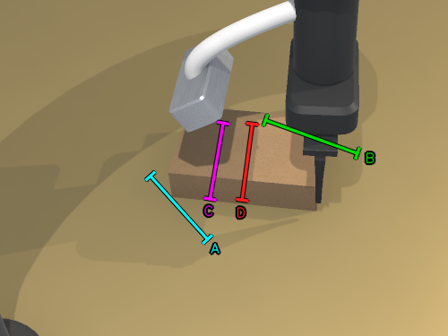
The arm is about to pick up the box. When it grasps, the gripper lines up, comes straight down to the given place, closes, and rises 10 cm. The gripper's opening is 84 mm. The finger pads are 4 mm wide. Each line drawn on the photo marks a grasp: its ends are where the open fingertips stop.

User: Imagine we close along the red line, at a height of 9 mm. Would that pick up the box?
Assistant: Yes
